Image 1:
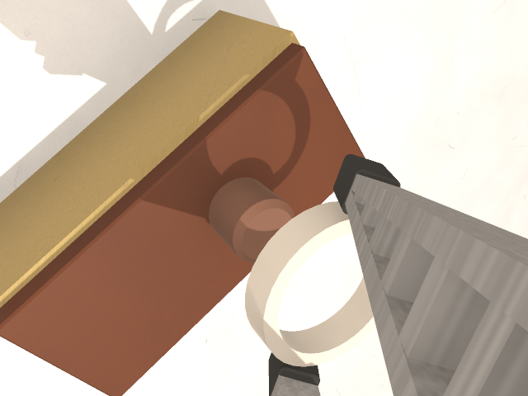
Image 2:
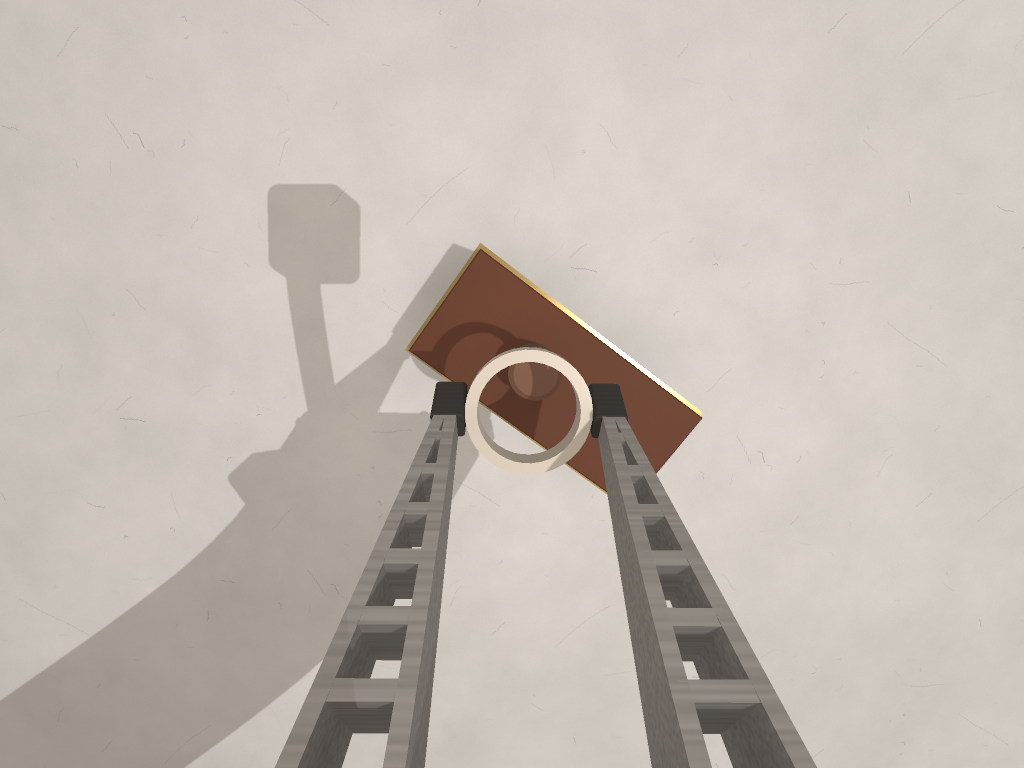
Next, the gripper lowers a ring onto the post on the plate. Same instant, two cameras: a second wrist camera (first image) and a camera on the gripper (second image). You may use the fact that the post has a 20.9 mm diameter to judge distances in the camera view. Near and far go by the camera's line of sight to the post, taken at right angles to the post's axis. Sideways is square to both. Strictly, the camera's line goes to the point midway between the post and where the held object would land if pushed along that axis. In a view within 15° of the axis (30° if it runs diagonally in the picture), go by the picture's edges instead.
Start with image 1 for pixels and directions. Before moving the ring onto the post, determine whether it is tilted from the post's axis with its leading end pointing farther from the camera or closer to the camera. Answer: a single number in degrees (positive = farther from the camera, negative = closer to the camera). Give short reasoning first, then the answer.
If it were straight, the ring would be seen about 50° from end-on
It's seen about 50° from end-on
Its back end leans 50 - 50 = 0°
Final answer: 0

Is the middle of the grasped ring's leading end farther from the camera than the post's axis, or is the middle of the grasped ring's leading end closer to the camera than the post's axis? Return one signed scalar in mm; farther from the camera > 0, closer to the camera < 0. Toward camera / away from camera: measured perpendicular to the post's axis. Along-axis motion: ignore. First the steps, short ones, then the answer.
Leading end at (316, 275), post at (268, 234)
Gap along the axis ≈ 29.7 mm
Pushed straight on, it lands at (255, 220)
Its miss has a component of 19.3 px closer to the camera
Scale that way ≈ 2.63 px/mm
Offset = 19.3 / 2.63 = 7.3 mm
Final answer: -7.3

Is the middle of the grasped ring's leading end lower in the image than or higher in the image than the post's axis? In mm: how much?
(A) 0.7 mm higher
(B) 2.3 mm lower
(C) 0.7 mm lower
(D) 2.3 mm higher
A
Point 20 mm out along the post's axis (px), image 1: (307, 270)
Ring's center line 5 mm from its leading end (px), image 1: (329, 286)
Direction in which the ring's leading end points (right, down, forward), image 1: [-0.50, -0.41, 0.77]
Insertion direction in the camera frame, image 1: [-0.50, -0.41, 0.77]
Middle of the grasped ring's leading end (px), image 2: (527, 407)
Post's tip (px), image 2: (535, 374)
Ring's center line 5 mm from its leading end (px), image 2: (528, 410)
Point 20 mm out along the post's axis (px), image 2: (539, 383)
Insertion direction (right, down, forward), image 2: [-0.01, -0.17, 0.99]
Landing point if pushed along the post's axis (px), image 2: (524, 390)
